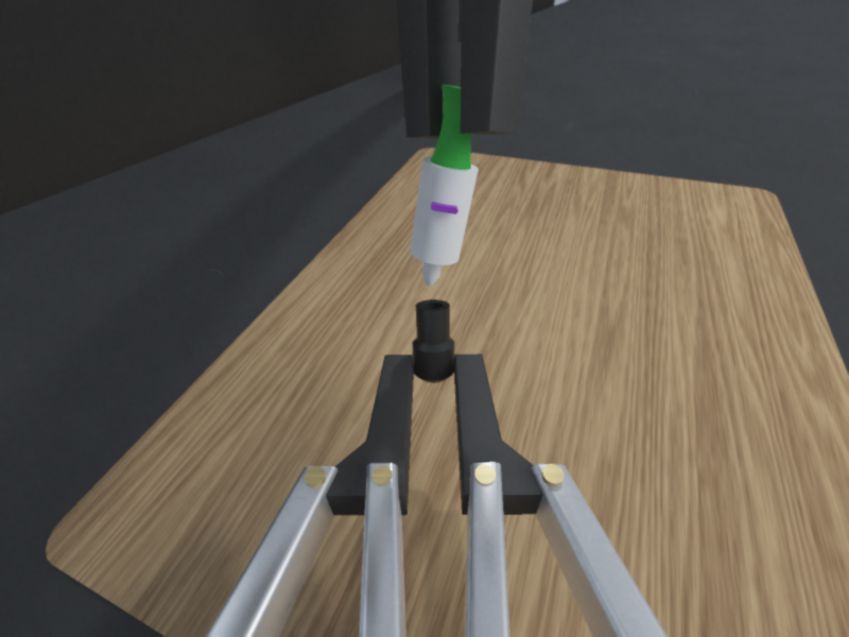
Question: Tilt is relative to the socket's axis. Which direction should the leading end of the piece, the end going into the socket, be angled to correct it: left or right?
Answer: right
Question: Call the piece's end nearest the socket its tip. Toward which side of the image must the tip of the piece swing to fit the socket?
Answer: Right
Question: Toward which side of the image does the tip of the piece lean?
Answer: Left
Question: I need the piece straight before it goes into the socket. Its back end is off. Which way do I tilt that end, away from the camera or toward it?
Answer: Away from the camera.
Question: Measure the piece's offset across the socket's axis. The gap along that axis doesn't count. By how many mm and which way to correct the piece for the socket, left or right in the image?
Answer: 1 mm right
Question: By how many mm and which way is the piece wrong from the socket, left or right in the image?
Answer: 1 mm left
